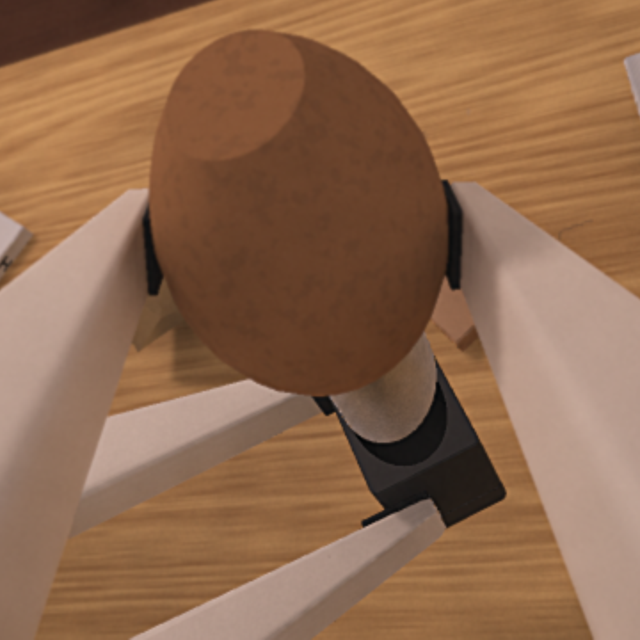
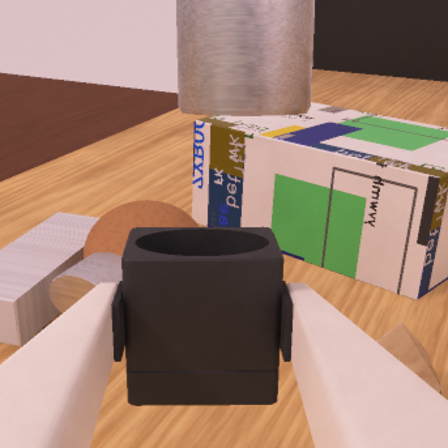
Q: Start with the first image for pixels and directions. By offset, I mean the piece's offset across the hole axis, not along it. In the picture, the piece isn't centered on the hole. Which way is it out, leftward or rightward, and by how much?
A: Rightward, 5 mm

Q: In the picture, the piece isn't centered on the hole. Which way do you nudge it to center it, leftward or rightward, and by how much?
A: Leftward, 5 mm

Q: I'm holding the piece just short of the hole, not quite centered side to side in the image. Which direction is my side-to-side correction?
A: Leftward.

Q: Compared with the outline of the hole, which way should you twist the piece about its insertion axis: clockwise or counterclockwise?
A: Twist it counterclockwise.

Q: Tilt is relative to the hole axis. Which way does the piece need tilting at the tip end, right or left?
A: Right

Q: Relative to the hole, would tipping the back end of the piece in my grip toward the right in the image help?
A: No

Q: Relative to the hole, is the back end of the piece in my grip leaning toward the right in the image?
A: Yes

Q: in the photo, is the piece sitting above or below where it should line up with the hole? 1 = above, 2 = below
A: 2
